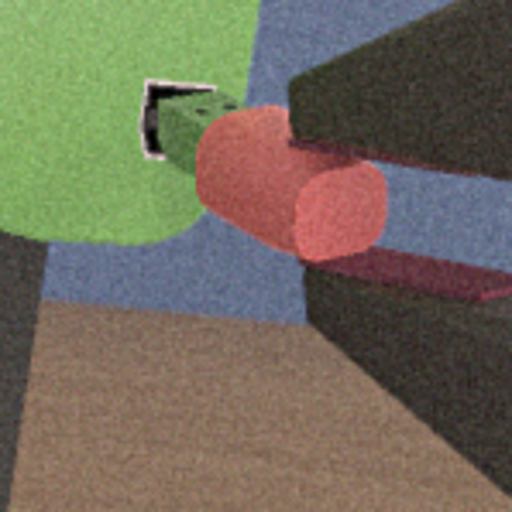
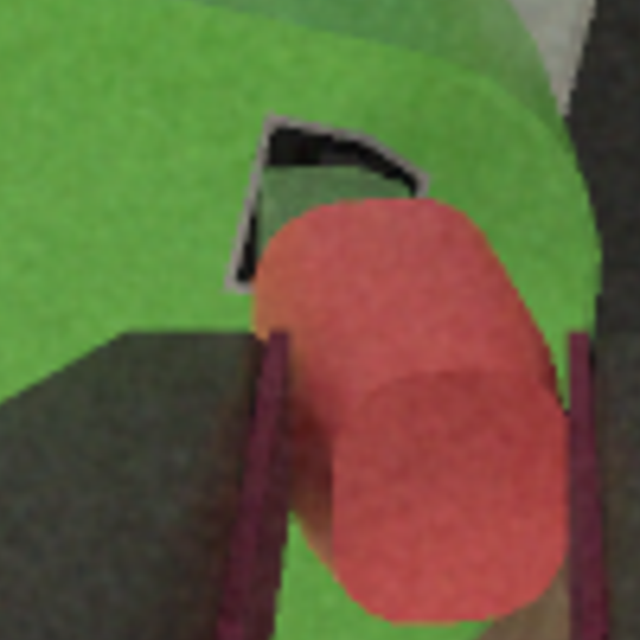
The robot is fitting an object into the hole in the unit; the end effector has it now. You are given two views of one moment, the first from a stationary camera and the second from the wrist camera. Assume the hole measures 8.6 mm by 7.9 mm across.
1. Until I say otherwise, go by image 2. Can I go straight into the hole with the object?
Not yet. Swing the object's rear end 7° left and 2° to the near side, pivoting on its tip. Roll it 14° clockwise, as seen from its rear end. Then push it straight in.
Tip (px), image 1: x=187, y=125
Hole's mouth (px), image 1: x=175, y=121
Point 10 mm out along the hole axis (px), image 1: x=224, y=137
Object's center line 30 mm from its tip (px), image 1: x=335, y=209
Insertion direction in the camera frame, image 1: [-0.54, -0.27, 0.80]
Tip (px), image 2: x=332, y=240
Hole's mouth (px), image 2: x=330, y=219
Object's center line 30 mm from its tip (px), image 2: x=447, y=486
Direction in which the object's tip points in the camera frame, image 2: [-0.21, -0.27, 0.94]
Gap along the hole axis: 2.8 mm
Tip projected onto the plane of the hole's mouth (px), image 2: x=329, y=221
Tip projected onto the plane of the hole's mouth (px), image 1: x=174, y=121
